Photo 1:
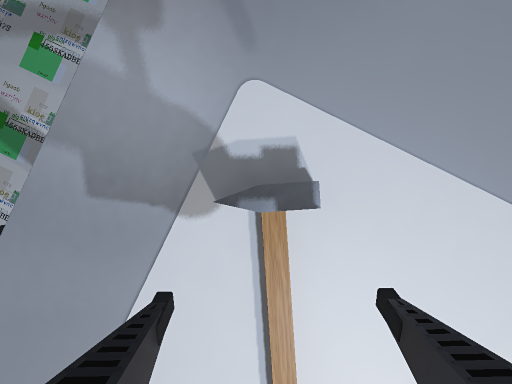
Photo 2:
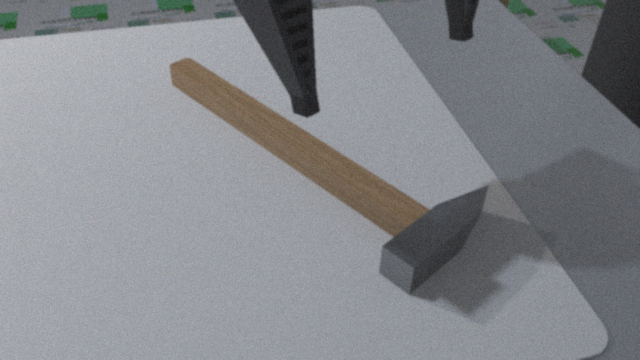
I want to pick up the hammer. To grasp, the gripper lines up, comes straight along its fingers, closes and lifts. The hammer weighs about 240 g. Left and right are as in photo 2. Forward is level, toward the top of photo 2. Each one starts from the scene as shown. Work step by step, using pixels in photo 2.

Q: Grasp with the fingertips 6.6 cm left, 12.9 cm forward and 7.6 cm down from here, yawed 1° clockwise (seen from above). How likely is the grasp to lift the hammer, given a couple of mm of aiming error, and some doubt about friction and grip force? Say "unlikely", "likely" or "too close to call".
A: Open fingertips: (217, 92) and (329, 47)
Their height above the table: 1.1 cm
Way in: a finger hits the hammer at (203, 87).
Answer: unlikely

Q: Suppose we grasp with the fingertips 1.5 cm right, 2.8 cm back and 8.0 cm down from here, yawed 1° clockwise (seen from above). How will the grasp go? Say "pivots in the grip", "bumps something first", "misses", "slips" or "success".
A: Open fingertips: (338, 270) and (468, 187)
Their height above the table: 0.7 cm
Way in: clear.
The fingers overlap it by 0.9 cm from their tips.
Width at the pads: 1.8 cm
Once gripped, the pads press on it head-on.
Weight: about 240 g
Center of mass: (406, 220)
The pads can hold that.
Answer: success

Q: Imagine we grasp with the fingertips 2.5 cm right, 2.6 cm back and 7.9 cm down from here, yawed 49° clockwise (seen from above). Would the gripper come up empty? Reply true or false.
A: Open fingertips: (333, 211) and (520, 231)
Their height above the table: 0.9 cm
Way in: clear.
The fingers overlap it by 1.3 cm from their tips.
They meet a corner or a slope.
That's too steep for friction to hold.
Answer: true
